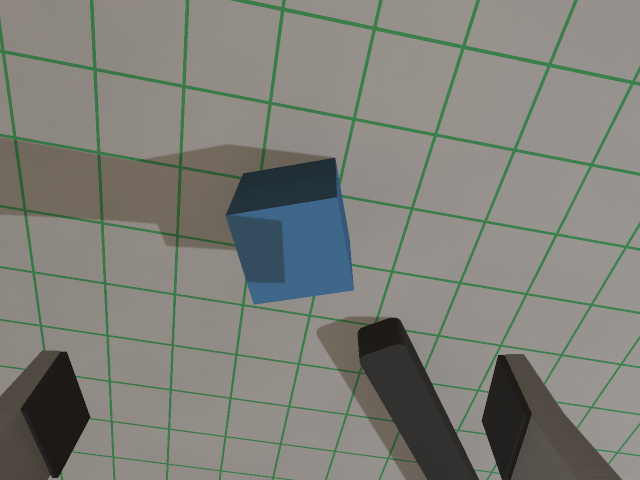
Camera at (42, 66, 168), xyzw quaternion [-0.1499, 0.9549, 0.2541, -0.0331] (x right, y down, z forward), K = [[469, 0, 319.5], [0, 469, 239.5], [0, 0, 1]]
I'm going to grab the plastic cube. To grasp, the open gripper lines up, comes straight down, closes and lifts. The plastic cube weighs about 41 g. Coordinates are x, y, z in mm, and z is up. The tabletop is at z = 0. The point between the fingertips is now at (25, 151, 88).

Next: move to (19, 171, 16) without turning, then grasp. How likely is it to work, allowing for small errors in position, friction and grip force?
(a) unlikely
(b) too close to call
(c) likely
a

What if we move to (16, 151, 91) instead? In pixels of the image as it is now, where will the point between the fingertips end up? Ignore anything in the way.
(322, 406)

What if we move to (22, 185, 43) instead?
(275, 358)

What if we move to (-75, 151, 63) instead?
(594, 397)

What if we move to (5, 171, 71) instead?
(335, 406)
